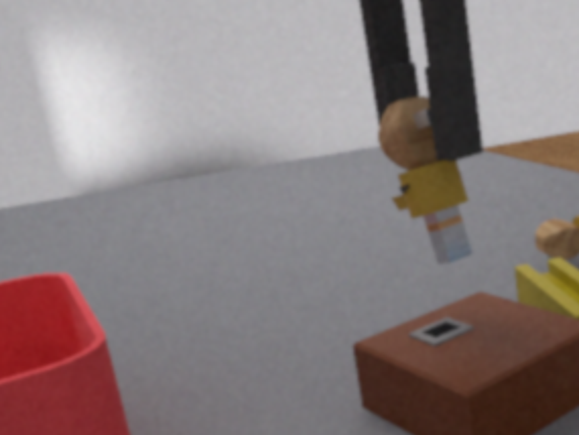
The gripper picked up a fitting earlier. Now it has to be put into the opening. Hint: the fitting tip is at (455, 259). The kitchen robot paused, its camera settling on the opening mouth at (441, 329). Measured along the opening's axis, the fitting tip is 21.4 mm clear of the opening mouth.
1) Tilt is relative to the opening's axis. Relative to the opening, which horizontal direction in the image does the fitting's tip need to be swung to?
Left
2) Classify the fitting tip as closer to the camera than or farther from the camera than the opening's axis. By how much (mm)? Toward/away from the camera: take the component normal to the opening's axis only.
11 mm farther
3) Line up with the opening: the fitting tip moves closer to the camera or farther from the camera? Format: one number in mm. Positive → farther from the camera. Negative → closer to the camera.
-11
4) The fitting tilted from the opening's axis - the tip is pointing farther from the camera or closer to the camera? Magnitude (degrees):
11° closer
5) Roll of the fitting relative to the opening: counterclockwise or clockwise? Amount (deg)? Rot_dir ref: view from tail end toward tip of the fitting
Hard to tell from this view: somewhere between 19° clockwise and 13° counterclockwise. A closer look or another angle would help.
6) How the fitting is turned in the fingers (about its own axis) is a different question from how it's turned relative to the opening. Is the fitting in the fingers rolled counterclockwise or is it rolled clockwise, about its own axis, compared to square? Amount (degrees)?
Unclear from this view: probably between 6° clockwise and 27° counterclockwise. I'd look again from closer, or from another side.
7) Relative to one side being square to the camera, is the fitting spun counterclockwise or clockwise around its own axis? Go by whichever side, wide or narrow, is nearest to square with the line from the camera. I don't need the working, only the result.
Counterclockwise
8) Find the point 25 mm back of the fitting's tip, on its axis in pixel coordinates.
(434, 192)
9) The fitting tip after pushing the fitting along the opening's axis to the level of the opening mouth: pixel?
(462, 315)
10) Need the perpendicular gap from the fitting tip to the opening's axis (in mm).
13
